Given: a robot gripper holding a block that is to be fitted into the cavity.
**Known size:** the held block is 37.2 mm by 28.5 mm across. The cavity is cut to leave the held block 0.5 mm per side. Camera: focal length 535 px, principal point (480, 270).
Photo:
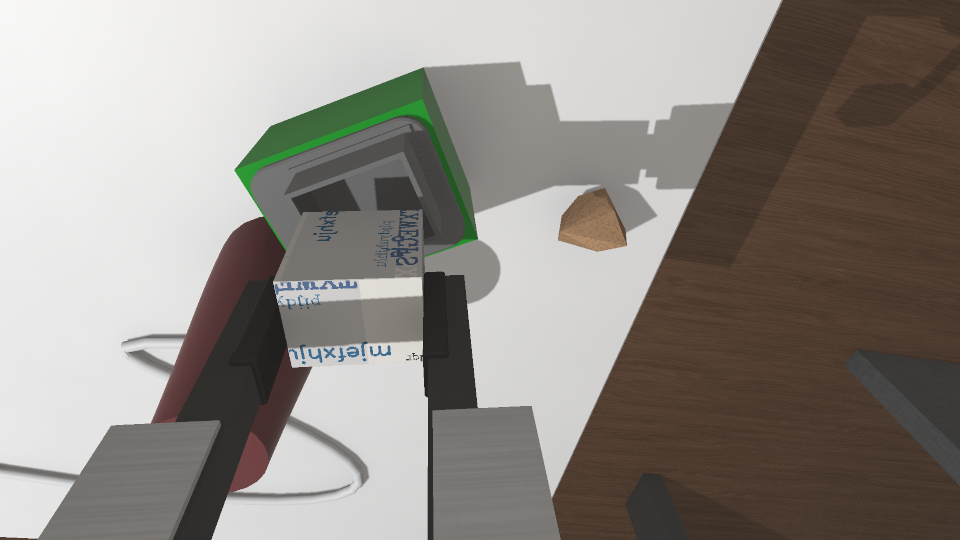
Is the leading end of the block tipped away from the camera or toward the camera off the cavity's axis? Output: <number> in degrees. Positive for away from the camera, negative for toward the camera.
0
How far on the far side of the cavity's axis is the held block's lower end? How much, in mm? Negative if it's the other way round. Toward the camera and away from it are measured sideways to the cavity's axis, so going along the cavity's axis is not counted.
8
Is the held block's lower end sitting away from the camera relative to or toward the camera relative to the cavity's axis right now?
away
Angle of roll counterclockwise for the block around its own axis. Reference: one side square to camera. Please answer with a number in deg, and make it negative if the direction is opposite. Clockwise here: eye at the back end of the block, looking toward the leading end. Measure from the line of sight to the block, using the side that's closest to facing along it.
14
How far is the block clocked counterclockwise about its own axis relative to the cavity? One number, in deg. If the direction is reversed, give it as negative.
-20
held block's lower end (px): (367, 249)
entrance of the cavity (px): (365, 217)
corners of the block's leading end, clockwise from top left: (303, 211), (422, 209), (425, 283), (316, 287)
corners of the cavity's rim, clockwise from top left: (290, 198), (400, 158), (435, 235), (333, 270)
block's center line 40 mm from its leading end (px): (354, 323)
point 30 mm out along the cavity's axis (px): (354, 264)
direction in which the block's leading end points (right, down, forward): [-0.09, -0.53, 0.84]
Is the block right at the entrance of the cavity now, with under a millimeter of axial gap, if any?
no
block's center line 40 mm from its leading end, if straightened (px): (353, 324)
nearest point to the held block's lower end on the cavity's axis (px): (363, 227)
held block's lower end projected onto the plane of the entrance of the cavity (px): (369, 239)
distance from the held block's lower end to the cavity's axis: 8 mm
